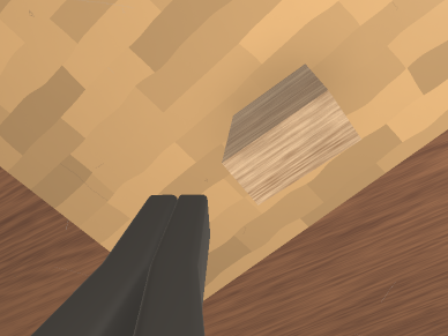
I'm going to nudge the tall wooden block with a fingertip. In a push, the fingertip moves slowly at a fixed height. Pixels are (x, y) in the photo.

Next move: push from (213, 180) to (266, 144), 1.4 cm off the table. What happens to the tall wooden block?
It slides, and turns counterclockwise by about 25° (seen from above).
